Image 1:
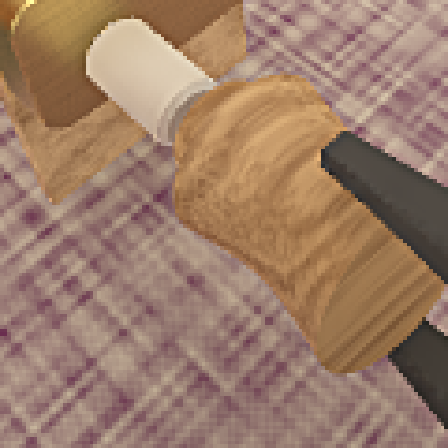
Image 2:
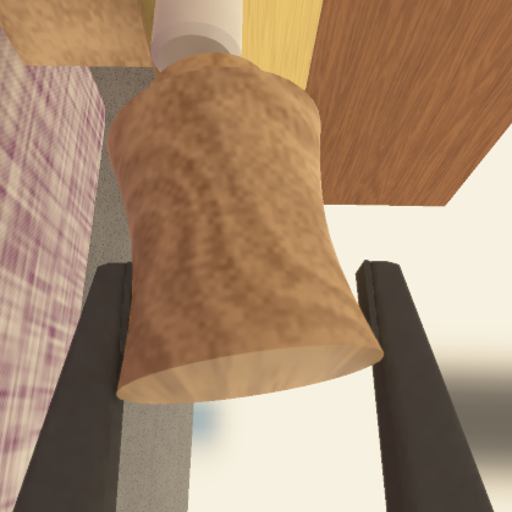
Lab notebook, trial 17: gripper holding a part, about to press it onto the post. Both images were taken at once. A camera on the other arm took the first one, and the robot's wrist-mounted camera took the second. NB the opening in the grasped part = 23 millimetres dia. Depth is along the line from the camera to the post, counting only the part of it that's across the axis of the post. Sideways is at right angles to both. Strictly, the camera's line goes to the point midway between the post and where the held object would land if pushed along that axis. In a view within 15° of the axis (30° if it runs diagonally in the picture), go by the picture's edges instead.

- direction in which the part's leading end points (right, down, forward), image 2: [-0.14, -0.90, 0.41]
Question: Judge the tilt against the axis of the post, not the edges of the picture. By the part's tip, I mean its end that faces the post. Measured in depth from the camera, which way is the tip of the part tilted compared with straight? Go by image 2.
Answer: Away from the camera
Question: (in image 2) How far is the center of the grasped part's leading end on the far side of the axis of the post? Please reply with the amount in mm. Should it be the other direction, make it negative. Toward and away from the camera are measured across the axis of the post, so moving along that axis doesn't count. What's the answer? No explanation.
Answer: 1
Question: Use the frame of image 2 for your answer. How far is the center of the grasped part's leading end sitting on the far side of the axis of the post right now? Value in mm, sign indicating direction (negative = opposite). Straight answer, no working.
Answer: 1
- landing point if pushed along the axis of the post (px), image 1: (194, 107)
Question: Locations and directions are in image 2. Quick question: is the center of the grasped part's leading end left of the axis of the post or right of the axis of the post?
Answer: right
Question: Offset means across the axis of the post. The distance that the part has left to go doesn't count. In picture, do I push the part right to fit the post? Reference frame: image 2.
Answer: No
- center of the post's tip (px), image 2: (195, 63)
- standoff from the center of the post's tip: 10 mm
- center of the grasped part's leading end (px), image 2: (208, 99)
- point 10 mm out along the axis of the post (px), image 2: (193, 96)
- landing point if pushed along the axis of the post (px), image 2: (210, 66)
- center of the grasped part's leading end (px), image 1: (219, 128)
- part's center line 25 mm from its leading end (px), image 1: (278, 179)
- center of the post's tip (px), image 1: (193, 117)
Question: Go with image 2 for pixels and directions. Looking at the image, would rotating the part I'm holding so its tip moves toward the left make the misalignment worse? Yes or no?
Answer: Yes
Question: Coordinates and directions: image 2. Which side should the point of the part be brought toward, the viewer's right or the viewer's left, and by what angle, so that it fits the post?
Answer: The viewer's right, 9°
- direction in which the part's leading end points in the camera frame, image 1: [-0.65, -0.42, 0.63]
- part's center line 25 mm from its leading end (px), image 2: (221, 186)
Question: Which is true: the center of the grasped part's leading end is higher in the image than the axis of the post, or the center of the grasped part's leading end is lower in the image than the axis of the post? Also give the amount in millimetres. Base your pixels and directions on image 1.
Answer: 2 mm higher
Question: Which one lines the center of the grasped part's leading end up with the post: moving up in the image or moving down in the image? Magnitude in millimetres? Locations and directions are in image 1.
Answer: 2 mm down
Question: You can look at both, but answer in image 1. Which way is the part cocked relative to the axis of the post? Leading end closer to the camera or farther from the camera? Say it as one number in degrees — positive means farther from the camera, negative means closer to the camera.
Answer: 10
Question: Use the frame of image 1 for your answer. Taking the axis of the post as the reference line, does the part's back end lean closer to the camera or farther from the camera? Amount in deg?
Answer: 10° closer
